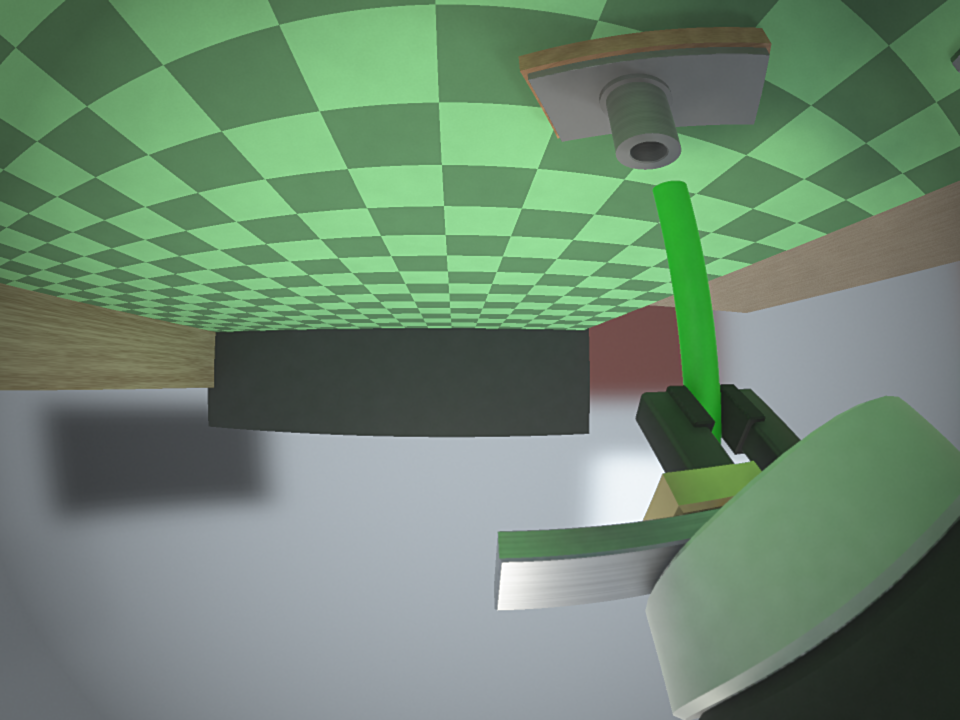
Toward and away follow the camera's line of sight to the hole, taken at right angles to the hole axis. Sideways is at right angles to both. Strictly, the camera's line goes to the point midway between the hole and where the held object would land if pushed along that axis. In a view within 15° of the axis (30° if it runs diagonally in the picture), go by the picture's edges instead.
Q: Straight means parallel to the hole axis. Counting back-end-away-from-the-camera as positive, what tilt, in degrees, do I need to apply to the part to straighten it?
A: -6 degrees

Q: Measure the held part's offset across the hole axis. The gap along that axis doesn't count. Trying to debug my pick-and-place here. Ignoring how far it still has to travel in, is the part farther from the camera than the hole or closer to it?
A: Farther

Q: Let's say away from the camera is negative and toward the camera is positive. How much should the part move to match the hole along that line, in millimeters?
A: +3.0 mm

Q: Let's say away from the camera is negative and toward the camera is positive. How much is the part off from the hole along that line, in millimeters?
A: -3.0 mm

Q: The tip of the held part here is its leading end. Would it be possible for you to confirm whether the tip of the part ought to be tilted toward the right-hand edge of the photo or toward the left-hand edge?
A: It ought to be tilted toward the right-hand edge.

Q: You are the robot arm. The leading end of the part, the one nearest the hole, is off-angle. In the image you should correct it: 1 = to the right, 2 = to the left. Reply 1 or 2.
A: 1

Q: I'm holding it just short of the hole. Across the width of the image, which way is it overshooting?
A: To the right.

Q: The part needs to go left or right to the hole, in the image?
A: Left
